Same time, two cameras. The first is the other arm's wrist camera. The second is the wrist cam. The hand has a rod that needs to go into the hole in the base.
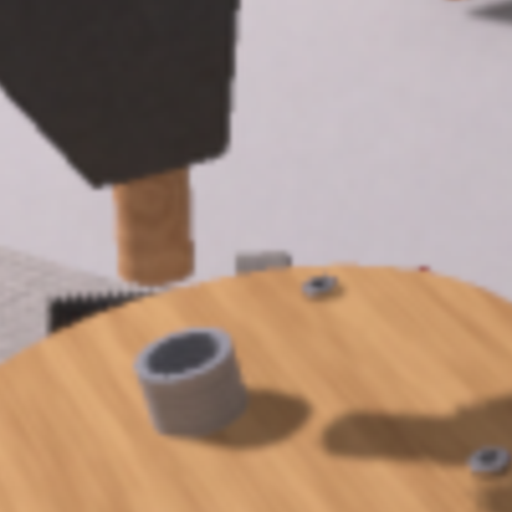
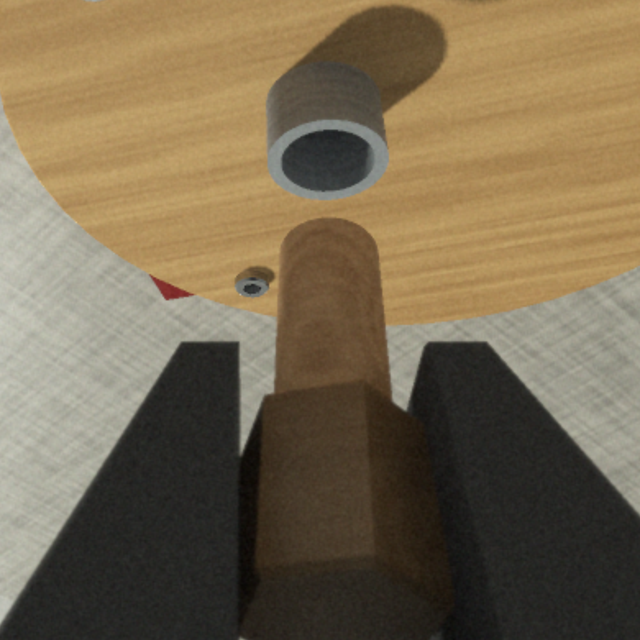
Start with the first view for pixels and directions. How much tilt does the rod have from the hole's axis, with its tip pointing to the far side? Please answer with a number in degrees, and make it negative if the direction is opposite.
-2

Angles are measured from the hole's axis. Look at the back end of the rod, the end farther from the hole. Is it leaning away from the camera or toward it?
Away

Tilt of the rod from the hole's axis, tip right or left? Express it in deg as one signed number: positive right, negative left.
-13

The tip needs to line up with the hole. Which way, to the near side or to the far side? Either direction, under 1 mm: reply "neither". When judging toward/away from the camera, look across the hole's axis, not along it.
neither
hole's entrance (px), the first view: (182, 353)
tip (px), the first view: (156, 270)
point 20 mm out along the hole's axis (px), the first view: (139, 215)
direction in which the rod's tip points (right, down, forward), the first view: [0.06, 0.92, 0.39]
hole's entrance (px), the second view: (327, 161)
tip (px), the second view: (328, 255)
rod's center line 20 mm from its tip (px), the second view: (333, 430)
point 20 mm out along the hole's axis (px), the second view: (341, 330)
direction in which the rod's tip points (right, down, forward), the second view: [0.06, -0.55, 0.84]
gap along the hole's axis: 11.8 mm
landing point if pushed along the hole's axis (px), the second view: (321, 162)
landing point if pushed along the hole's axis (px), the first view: (181, 351)

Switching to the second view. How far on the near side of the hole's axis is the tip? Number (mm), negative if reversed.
-0.1
